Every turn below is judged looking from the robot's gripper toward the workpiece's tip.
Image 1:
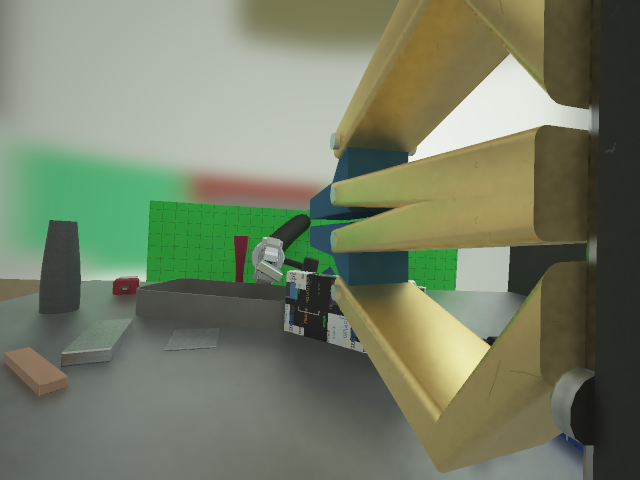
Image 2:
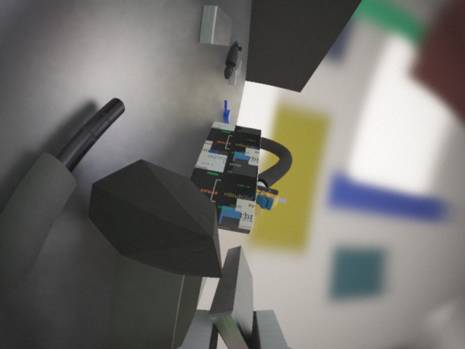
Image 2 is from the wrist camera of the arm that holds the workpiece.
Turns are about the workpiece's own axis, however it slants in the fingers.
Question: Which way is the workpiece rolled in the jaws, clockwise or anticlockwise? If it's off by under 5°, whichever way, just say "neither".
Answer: anticlockwise

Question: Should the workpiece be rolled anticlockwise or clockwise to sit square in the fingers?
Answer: clockwise
